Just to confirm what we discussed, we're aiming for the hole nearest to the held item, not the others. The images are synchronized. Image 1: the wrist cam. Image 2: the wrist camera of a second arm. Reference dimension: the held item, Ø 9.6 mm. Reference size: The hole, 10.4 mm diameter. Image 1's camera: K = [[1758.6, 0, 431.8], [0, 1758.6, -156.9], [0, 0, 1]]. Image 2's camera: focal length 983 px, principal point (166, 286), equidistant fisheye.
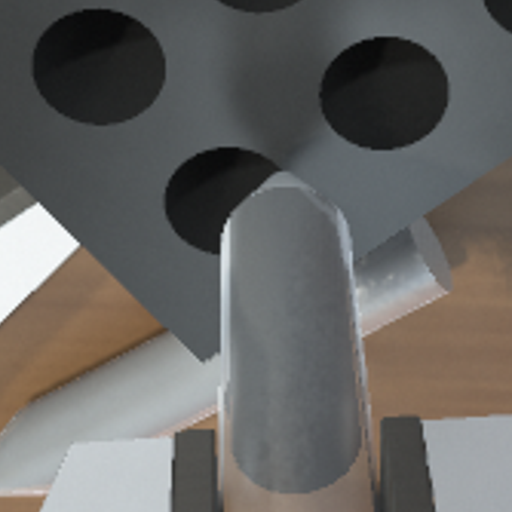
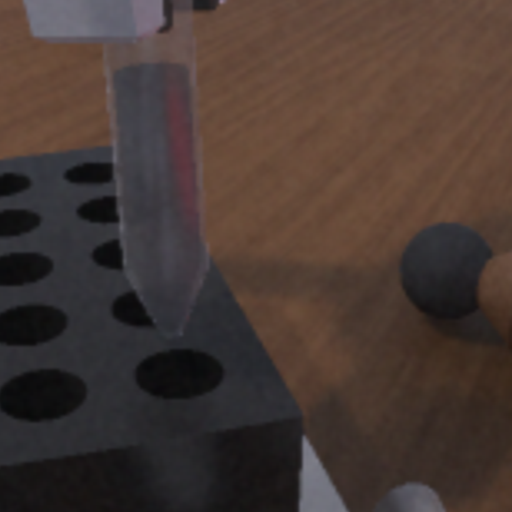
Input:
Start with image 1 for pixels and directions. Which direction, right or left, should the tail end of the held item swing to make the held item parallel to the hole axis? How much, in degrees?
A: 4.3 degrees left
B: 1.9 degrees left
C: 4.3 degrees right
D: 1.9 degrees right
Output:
B

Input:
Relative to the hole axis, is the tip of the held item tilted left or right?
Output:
Left

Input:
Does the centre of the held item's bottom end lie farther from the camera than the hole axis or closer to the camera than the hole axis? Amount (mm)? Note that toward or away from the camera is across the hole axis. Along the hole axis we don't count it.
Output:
3.1 mm closer

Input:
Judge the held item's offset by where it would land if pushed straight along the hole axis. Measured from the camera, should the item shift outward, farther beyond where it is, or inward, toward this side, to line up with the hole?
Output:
Outward

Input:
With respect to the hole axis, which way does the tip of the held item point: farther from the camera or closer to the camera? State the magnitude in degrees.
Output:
3.2 degrees farther

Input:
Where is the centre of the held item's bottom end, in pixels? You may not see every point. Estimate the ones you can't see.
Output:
(282, 184)

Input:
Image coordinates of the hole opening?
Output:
(228, 202)

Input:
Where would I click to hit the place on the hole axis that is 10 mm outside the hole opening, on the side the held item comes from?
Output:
(223, 276)

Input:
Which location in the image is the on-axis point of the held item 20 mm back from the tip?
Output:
(290, 331)

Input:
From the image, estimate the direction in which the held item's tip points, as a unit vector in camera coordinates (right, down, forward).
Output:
[-0.11, -0.32, 0.94]

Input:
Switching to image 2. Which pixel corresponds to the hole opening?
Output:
(179, 373)

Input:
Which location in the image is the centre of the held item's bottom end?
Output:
(171, 333)

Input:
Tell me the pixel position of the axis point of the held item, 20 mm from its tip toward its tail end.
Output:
(158, 174)

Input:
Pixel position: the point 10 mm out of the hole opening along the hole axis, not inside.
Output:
(176, 297)

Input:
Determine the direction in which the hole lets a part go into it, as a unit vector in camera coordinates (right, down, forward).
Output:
[0.04, 0.88, 0.48]

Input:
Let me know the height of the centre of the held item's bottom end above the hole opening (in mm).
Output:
2.1

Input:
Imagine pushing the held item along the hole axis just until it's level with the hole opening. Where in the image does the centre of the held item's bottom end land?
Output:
(172, 349)

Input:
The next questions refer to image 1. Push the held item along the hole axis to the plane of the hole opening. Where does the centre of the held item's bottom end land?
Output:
(283, 170)
